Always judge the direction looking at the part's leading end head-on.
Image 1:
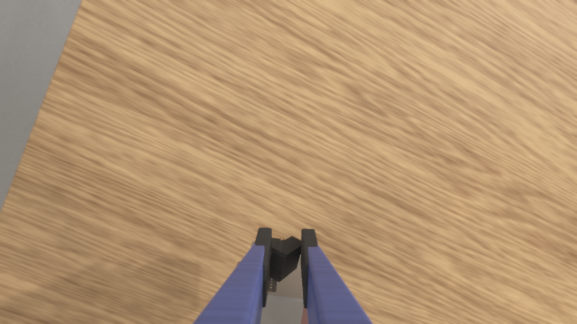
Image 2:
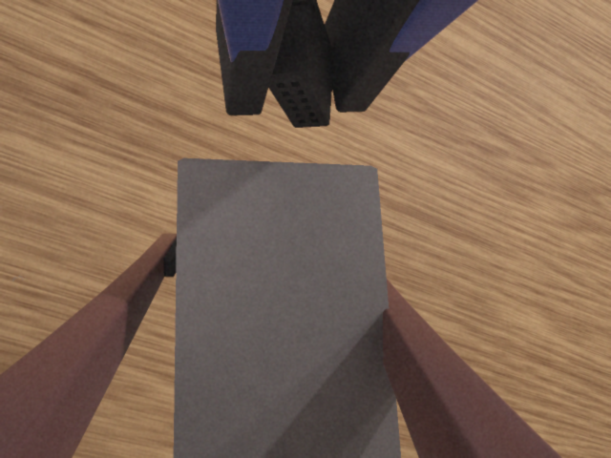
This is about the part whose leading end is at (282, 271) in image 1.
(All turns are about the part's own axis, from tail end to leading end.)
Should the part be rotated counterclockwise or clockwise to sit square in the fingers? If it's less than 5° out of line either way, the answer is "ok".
clockwise
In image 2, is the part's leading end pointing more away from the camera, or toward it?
toward
